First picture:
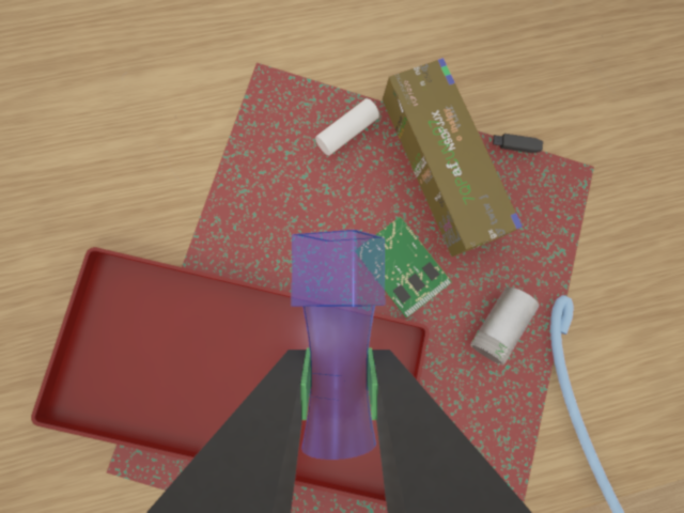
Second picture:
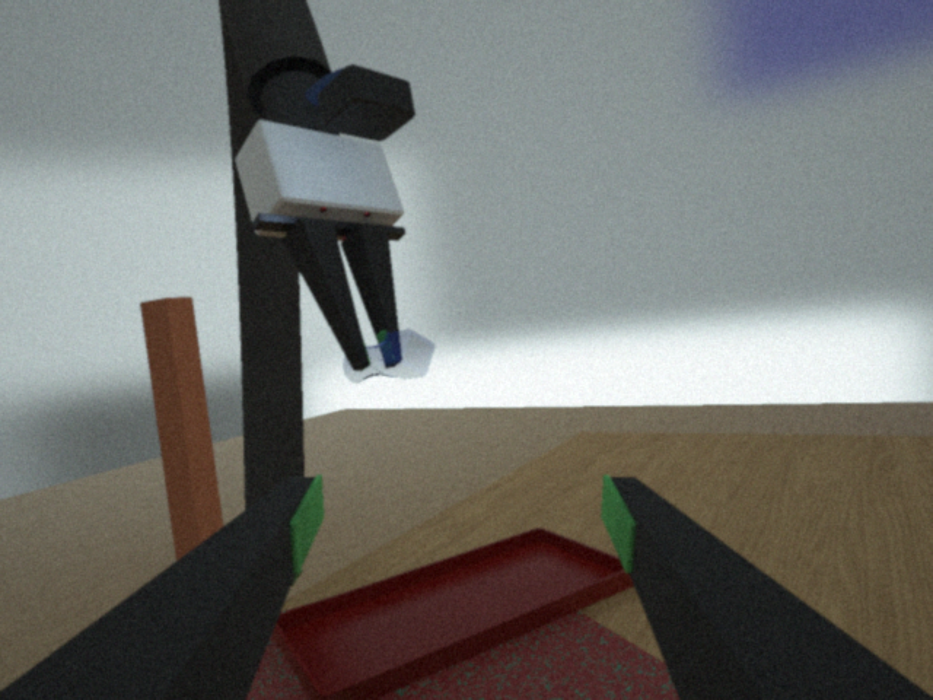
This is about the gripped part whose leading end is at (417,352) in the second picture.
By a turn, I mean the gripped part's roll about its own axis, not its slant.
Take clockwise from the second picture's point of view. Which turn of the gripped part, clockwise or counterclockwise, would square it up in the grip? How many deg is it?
28° counterclockwise
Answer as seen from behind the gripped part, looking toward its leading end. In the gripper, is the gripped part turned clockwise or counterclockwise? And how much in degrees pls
28° counterclockwise
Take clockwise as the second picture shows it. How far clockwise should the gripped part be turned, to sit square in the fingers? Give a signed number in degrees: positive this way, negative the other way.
-28
